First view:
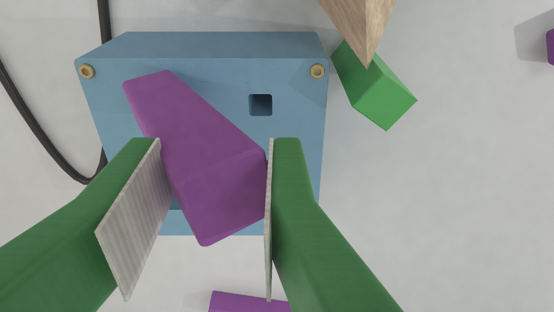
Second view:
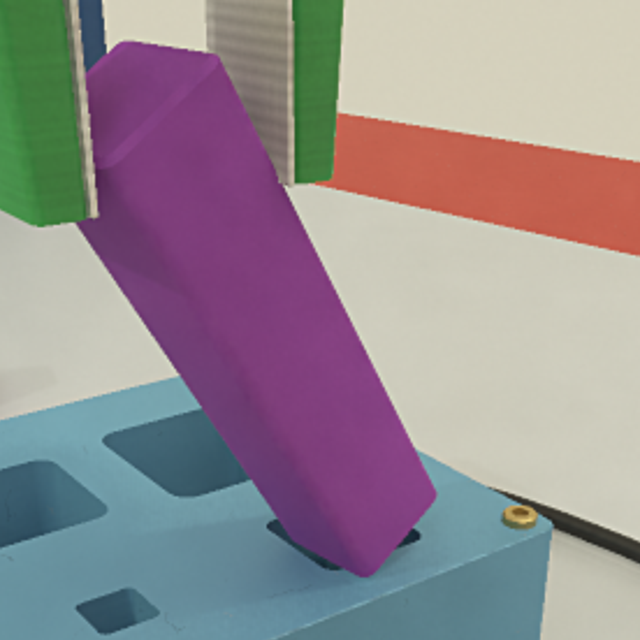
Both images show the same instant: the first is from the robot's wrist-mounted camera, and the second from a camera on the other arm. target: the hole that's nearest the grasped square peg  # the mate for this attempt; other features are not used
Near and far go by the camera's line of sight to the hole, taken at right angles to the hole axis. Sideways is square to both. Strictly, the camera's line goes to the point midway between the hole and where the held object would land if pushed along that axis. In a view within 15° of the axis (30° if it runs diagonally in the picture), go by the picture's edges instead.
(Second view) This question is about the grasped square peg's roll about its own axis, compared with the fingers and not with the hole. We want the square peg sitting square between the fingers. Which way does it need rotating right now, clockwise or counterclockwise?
It needs rotating clockwise, by 8.5°.
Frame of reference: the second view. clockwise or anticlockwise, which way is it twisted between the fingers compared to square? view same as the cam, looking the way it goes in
anticlockwise
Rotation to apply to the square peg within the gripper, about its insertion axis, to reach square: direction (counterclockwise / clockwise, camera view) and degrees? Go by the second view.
clockwise, 8.5°
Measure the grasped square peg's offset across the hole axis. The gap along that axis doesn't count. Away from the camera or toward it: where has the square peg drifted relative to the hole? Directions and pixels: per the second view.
Toward it
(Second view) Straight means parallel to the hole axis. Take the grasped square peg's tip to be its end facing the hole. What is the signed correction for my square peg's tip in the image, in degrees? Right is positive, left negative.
-21.2°
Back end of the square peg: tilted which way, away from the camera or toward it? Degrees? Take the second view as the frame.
Toward the camera, 23.2°
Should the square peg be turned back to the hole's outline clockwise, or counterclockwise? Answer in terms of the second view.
clockwise
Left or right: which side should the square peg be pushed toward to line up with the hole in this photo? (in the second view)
left
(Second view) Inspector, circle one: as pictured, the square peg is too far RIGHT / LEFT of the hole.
Right
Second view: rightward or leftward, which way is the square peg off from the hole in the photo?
rightward
